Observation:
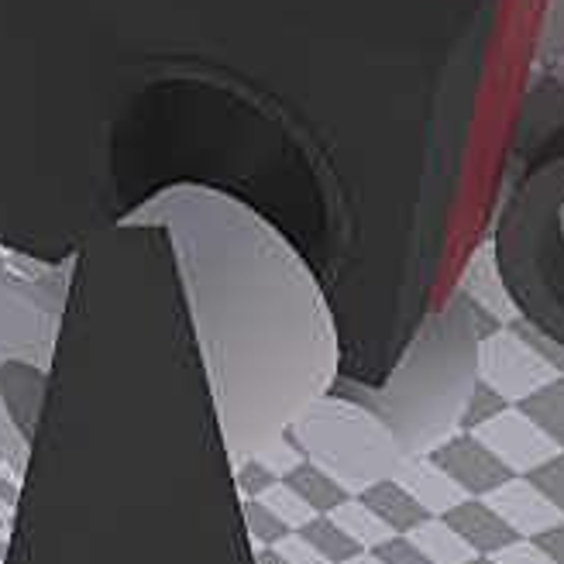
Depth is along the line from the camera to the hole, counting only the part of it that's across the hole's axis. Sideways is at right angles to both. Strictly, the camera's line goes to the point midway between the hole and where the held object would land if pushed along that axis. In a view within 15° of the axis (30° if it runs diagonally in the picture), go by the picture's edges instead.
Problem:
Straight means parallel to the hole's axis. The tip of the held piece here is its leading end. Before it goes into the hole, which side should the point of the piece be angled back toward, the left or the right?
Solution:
It should be angled back toward the left.
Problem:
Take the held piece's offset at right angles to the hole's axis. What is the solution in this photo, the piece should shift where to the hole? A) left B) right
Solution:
A
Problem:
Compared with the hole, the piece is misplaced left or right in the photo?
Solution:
Right
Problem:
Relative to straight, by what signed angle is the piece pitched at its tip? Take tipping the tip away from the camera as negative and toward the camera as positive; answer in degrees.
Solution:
+7.5°
